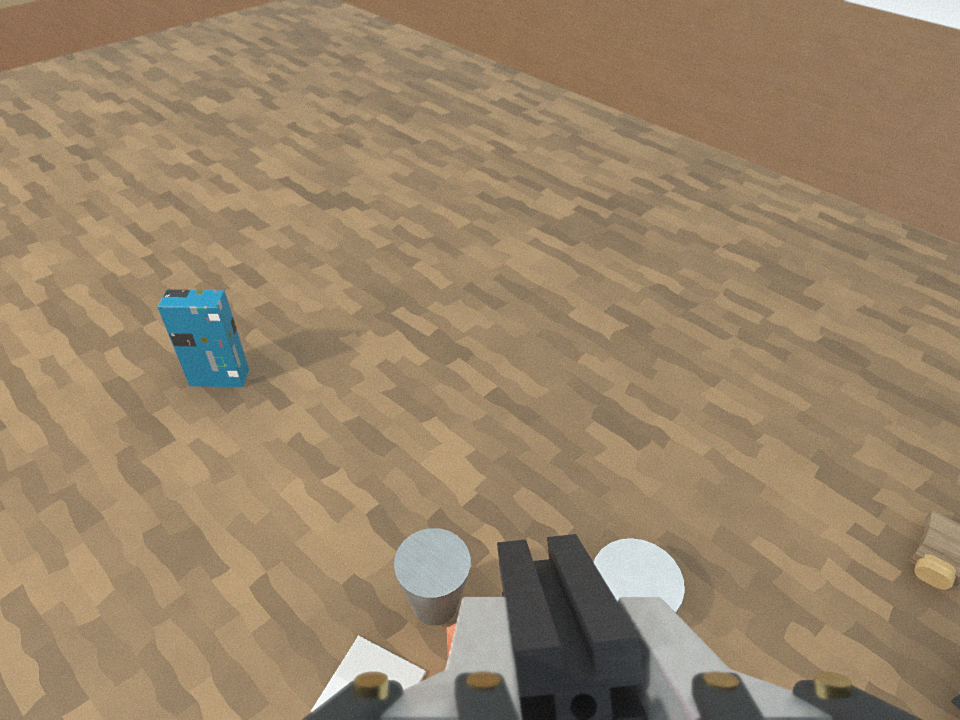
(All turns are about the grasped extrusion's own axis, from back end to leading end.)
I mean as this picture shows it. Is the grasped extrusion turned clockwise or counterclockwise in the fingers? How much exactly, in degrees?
6.0° counterclockwise

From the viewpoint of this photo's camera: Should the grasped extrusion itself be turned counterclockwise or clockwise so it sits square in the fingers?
Clockwise

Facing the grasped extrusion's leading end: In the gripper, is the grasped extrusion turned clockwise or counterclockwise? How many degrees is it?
6.0° clockwise

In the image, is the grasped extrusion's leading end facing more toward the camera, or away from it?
Away
